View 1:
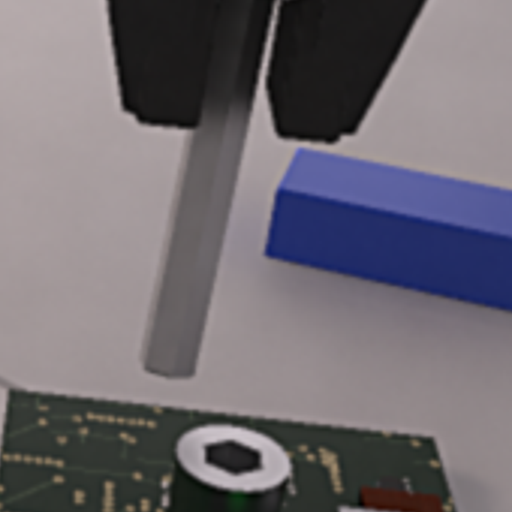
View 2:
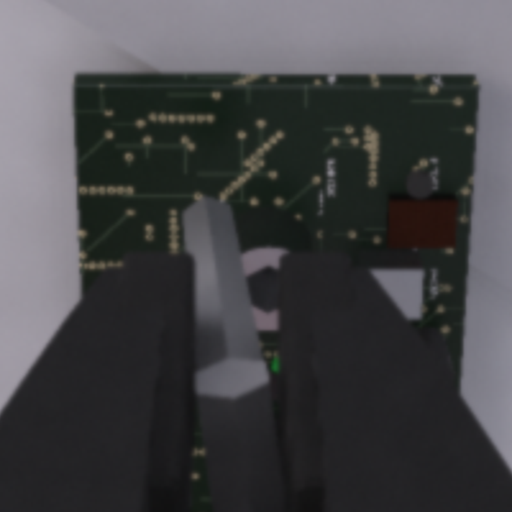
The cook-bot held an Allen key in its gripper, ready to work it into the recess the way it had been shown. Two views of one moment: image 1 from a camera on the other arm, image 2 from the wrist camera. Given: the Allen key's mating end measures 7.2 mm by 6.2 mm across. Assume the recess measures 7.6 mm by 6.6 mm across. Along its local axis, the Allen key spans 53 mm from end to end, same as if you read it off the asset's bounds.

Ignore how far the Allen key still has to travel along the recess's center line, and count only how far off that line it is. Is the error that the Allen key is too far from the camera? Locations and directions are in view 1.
Yes

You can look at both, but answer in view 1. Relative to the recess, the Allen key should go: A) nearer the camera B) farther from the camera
A

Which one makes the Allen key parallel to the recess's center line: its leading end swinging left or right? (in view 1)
Right

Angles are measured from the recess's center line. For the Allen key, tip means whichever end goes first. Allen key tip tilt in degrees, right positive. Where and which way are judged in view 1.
-2.6

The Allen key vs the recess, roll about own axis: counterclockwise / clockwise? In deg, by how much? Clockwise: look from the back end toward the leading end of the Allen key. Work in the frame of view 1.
7.2° counterclockwise

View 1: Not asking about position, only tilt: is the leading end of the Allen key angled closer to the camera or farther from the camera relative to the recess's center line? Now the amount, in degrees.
14.8° closer

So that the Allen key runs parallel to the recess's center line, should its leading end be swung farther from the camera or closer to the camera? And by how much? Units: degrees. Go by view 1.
14.8° farther

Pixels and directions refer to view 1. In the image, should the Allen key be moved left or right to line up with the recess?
Right
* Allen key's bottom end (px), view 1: (165, 370)
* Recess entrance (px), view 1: (233, 457)
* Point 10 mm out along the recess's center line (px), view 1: (247, 382)
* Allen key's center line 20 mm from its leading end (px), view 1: (199, 209)
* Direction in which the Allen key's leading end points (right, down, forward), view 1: [-0.16, 0.95, 0.25]
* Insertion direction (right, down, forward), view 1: [-0.06, 0.87, 0.48]
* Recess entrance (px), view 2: (268, 289)
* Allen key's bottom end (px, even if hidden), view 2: (208, 221)
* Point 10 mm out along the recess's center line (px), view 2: (270, 339)
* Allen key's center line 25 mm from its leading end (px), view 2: (219, 300)
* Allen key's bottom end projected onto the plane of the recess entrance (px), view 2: (208, 207)
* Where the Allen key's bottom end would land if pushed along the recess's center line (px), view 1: (162, 392)

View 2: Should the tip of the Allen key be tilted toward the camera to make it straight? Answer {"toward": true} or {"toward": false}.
{"toward": true}

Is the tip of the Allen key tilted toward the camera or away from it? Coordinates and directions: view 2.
away
